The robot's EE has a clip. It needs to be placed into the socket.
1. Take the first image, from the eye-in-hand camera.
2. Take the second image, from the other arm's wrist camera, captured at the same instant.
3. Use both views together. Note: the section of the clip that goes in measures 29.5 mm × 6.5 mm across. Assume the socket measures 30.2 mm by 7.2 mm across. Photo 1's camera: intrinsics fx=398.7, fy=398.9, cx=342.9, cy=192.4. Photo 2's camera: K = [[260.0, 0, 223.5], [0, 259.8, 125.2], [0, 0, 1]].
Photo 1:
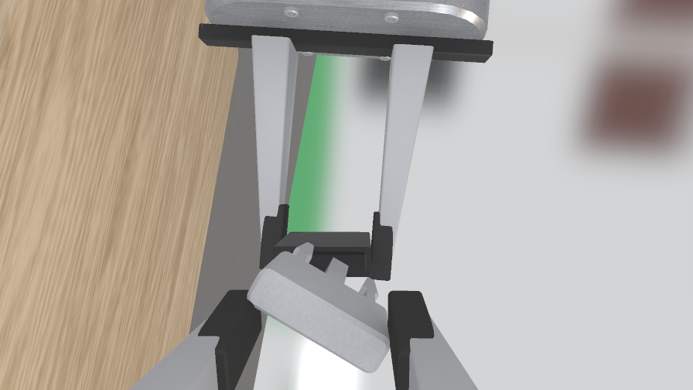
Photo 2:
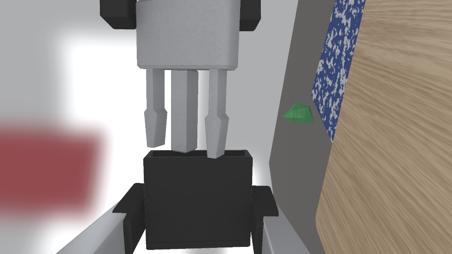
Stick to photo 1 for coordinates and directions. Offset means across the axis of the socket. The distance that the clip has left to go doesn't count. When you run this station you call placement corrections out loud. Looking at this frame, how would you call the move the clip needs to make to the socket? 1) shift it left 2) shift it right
1
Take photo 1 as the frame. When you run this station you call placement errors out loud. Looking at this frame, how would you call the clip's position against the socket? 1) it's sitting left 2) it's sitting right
2
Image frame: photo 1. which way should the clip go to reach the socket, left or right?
left
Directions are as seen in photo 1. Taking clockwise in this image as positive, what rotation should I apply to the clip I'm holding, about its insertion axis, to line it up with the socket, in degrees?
-30°
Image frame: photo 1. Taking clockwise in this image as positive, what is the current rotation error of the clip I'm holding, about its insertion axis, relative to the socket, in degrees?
+30°
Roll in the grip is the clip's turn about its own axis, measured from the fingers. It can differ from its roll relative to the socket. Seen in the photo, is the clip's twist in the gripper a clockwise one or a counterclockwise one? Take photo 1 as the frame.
It's a clockwise twist.
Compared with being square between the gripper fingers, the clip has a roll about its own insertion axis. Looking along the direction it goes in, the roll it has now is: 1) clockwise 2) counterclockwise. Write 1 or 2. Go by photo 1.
1
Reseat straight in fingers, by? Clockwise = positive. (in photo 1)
-30°
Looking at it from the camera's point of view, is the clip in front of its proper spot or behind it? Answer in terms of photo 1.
behind
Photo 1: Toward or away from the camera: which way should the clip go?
Toward the camera
